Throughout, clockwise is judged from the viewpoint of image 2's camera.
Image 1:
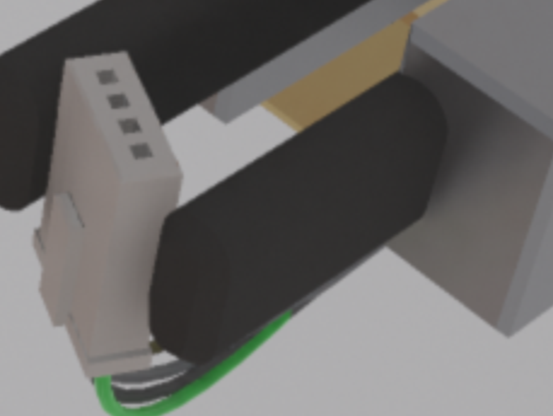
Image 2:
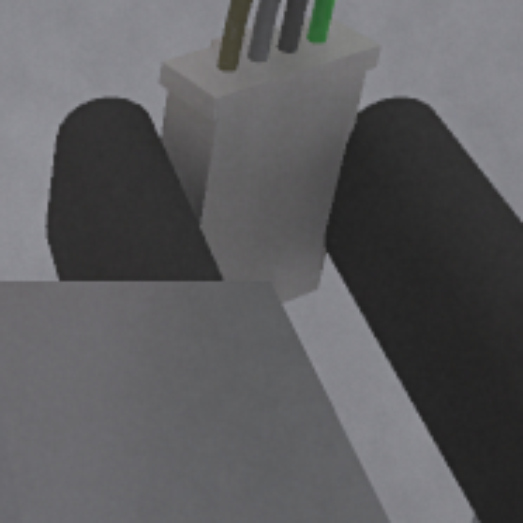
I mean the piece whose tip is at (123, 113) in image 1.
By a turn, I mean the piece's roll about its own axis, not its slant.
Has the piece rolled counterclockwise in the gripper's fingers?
yes
